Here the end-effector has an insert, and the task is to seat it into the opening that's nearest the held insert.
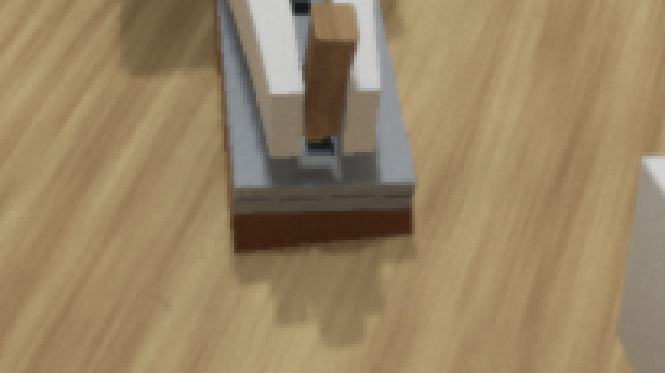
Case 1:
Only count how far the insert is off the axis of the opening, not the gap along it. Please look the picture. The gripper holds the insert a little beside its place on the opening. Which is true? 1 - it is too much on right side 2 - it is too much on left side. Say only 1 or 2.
2

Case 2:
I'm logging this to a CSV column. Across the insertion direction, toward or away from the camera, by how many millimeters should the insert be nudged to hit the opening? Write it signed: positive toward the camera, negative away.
-5.0

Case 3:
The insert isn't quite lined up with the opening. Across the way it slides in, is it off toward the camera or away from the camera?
toward

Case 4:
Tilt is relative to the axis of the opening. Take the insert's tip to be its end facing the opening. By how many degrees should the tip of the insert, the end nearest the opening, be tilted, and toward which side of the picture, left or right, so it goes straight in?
3° to the right

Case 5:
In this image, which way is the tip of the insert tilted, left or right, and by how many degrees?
Left, 3 degrees
